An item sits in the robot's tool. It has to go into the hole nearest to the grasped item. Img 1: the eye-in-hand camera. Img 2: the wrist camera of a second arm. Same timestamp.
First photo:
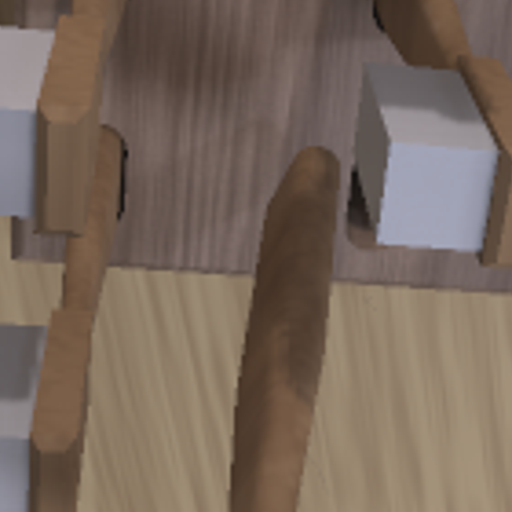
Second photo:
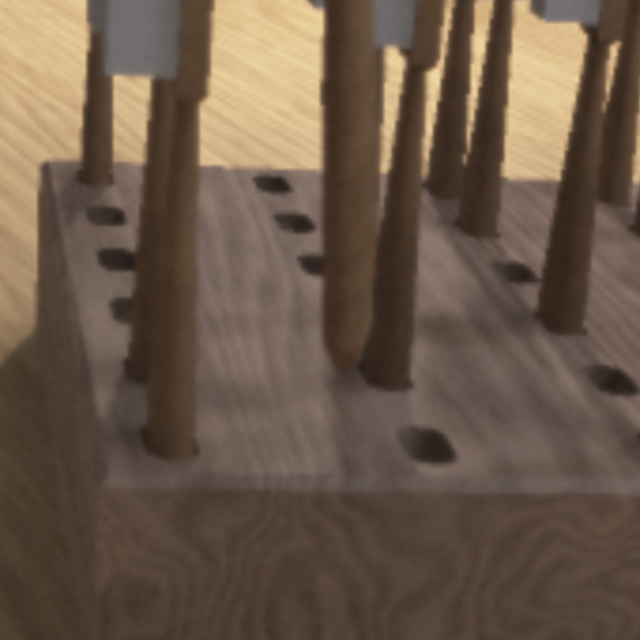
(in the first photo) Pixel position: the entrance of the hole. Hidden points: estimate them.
(375, 200)
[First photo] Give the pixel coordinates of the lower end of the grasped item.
(304, 175)
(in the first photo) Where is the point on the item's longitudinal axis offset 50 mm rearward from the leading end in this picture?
(273, 425)
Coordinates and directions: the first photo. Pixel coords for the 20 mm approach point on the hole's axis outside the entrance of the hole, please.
(393, 264)
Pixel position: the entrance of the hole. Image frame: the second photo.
(426, 444)
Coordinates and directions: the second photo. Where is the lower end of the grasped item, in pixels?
(348, 355)
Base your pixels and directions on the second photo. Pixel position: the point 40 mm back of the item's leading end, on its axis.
(348, 81)
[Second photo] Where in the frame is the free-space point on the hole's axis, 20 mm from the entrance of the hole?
(441, 309)
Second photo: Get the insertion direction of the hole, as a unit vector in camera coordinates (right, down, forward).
[-0.08, 0.89, 0.44]
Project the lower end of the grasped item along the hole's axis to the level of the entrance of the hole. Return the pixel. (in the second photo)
(341, 426)
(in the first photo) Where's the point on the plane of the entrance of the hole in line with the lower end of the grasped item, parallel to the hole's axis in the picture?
(299, 144)
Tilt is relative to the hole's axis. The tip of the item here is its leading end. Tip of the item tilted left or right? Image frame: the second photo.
Right
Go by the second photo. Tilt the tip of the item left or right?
Left
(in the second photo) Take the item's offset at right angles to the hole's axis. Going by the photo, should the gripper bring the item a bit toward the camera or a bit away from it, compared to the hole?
A bit toward the camera, 4.2 mm.
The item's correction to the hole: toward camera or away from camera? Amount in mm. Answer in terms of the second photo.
Toward camera, 4.2 mm.
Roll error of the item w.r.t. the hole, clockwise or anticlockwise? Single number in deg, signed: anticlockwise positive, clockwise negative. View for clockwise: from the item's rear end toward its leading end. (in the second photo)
-20
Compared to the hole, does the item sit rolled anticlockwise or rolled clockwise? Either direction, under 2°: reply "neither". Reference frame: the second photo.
Clockwise
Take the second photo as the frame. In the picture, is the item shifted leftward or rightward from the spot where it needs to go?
It's shifted leftward.
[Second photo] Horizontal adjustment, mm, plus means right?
12.4 mm
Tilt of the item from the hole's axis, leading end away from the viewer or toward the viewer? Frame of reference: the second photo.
Away
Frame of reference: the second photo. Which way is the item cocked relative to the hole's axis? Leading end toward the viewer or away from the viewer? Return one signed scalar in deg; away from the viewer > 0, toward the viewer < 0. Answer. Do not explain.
9
